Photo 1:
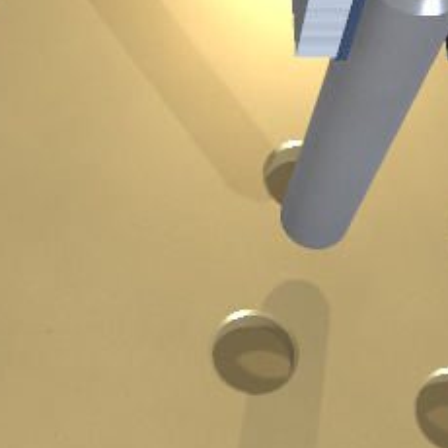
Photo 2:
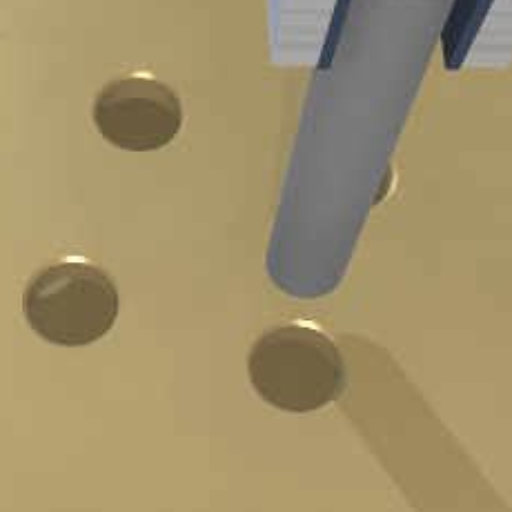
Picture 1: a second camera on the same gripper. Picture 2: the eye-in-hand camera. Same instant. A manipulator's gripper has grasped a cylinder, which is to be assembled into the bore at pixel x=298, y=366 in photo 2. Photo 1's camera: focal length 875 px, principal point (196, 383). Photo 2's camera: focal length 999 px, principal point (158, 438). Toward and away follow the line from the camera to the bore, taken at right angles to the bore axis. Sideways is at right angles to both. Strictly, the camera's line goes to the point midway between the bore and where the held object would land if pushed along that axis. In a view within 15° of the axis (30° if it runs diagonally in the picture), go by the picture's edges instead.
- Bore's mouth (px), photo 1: (304, 176)
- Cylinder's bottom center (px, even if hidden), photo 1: (313, 220)
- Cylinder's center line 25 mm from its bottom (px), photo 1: (342, 151)
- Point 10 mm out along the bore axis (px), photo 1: (312, 148)
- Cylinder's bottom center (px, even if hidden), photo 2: (304, 266)
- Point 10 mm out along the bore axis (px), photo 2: (309, 343)
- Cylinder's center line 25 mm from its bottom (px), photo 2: (332, 178)
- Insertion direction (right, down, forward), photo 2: [-0.04, 0.30, 0.95]
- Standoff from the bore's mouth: 8 mm
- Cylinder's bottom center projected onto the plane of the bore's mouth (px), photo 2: (295, 288)
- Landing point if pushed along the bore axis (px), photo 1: (306, 240)
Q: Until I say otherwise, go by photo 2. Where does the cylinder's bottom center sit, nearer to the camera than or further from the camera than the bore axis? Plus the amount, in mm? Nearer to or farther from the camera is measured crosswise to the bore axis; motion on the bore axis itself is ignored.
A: 13 mm further
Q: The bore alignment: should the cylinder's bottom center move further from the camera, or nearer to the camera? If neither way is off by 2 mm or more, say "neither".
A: Nearer
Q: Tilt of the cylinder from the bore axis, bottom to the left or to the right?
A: Right
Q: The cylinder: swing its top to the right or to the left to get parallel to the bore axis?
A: Right
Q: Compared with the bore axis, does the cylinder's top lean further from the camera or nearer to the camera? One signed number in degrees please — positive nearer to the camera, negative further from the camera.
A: -2
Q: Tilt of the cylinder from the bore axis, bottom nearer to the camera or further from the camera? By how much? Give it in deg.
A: 2 deg nearer
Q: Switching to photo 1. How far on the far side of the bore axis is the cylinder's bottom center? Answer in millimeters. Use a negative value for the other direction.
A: -14
